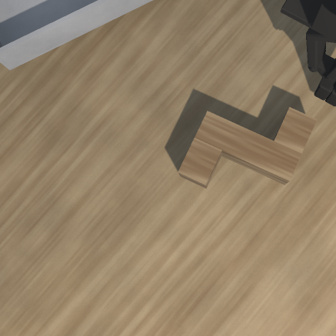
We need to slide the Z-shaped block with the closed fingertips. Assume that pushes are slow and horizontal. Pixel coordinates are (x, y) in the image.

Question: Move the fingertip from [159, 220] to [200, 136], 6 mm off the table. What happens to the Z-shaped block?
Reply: It slides, and turns clockwise by about 30° (seen from above).
